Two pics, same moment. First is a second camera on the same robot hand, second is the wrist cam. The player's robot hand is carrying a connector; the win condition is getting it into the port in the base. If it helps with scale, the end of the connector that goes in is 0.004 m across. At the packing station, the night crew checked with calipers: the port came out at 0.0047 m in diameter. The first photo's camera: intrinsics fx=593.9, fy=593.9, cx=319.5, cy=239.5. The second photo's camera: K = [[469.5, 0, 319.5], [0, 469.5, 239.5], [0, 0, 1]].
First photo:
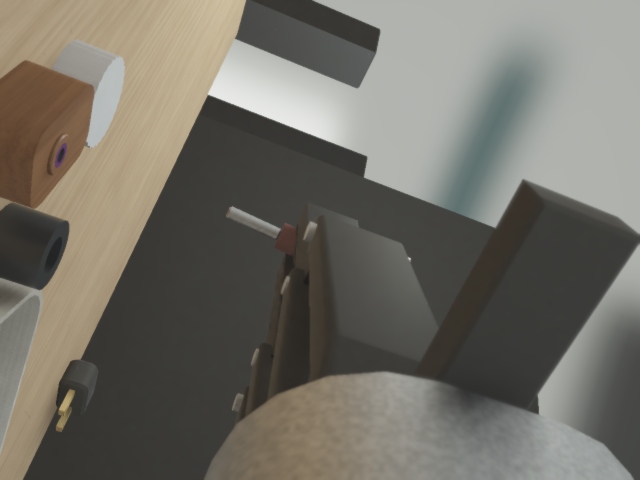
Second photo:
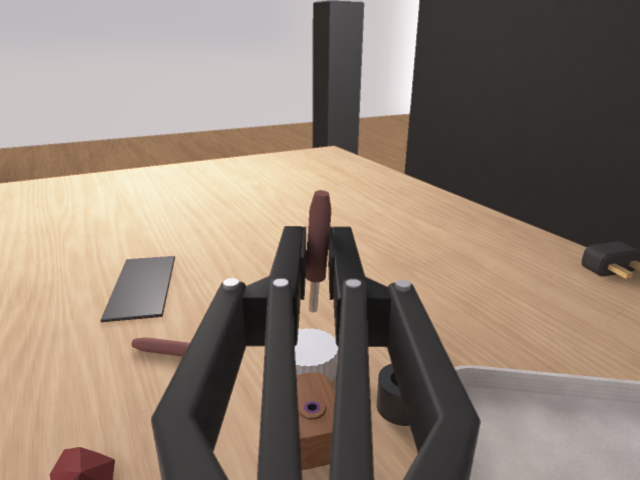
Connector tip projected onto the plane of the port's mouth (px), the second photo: [312, 402]
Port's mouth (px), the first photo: [60, 155]
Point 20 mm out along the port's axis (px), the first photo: [126, 178]
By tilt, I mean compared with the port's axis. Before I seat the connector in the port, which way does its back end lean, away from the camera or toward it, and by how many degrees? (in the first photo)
Toward the camera, by 3 degrees.
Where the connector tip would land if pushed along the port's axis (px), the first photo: [65, 152]
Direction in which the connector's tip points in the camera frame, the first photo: [-0.90, -0.42, -0.09]
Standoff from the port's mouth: 52 mm
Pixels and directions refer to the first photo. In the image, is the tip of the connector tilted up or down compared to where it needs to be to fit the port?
up
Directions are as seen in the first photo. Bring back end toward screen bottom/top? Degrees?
Toward screen top, 5°
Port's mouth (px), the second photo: [312, 407]
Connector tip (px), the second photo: [312, 310]
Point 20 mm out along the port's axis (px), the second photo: [312, 373]
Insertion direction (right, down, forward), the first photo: [-0.93, -0.34, -0.15]
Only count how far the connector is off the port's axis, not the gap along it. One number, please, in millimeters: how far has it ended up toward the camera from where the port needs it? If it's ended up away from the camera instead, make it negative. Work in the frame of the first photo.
-3 mm
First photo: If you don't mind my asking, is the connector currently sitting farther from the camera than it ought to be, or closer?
farther
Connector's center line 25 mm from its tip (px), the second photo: [316, 262]
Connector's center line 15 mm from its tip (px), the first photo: [270, 231]
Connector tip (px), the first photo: [228, 211]
